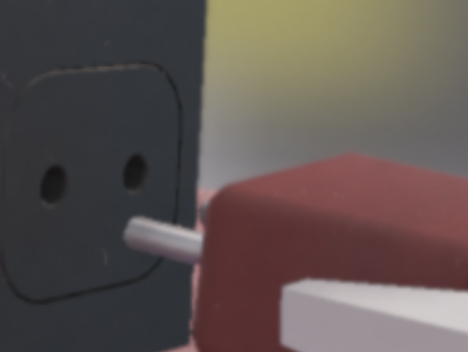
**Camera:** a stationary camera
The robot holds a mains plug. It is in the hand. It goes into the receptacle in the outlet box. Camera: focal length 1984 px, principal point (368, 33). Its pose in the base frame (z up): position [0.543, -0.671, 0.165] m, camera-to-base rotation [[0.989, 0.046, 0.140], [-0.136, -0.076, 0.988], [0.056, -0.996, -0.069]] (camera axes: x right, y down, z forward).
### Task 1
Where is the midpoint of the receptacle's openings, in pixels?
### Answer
(96, 179)
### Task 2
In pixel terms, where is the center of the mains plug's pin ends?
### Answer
(168, 221)
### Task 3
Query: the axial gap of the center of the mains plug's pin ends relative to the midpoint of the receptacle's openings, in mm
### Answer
12
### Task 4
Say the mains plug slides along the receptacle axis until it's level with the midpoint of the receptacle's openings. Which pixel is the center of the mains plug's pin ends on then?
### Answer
(101, 210)
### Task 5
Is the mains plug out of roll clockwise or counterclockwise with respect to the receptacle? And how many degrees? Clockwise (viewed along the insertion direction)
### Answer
2° counterclockwise
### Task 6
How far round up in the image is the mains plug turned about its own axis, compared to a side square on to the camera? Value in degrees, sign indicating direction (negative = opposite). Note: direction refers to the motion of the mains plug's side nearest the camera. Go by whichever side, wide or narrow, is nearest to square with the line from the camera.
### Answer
-16
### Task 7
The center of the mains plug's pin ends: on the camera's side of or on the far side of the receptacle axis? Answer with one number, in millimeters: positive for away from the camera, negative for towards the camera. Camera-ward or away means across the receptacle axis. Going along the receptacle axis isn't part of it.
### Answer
3
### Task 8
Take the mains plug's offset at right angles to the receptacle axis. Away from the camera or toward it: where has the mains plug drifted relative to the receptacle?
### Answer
Away from it
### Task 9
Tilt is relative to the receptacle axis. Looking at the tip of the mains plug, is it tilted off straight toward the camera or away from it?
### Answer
Toward
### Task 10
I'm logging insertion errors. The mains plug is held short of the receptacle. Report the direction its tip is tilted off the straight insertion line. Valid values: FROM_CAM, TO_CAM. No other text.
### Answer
TO_CAM
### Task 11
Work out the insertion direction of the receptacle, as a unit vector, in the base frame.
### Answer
[-0.79, 0.62, 0.00]
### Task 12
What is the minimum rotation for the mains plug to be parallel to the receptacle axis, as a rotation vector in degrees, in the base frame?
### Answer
[-3, -4, -3]
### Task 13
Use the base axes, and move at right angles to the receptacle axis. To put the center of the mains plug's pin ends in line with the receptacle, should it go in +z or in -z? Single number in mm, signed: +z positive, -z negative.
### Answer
5
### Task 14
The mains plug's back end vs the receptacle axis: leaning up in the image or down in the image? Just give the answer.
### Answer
down
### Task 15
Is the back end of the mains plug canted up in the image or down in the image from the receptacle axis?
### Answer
down
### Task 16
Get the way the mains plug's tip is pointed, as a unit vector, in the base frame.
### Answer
[-0.82, 0.57, 0.09]
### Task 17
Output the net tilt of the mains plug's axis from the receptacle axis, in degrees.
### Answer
6
